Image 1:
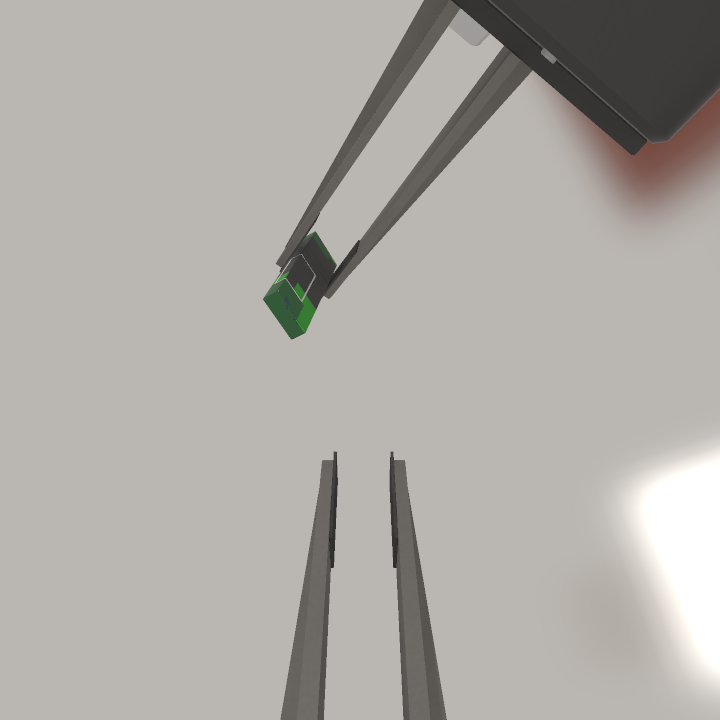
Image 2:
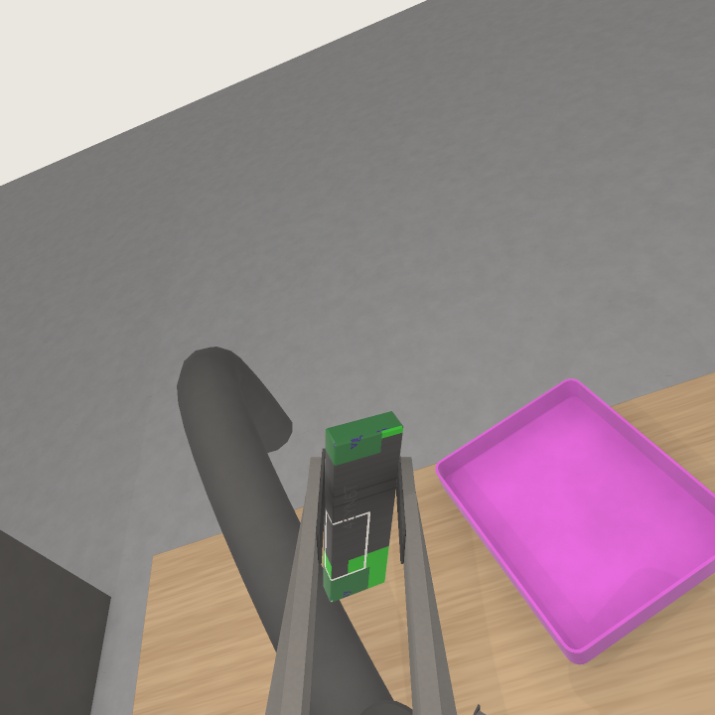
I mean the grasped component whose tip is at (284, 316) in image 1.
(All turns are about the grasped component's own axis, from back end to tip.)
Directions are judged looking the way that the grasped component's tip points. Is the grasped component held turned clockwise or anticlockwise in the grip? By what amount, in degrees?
anticlockwise, 24 deg
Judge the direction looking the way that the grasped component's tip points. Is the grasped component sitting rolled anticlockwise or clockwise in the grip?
anticlockwise
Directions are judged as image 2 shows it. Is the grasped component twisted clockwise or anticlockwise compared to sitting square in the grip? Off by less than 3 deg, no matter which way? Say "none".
anticlockwise
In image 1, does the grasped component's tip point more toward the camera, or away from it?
toward
